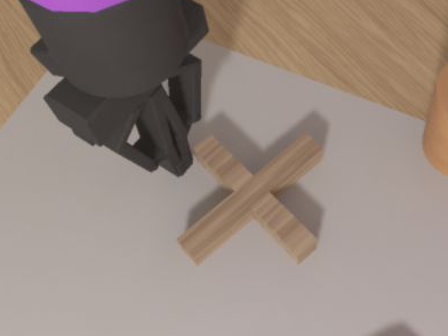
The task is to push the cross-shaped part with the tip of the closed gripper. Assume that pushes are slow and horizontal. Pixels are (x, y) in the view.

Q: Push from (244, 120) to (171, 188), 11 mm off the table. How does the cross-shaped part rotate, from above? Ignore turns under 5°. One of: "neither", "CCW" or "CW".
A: CCW
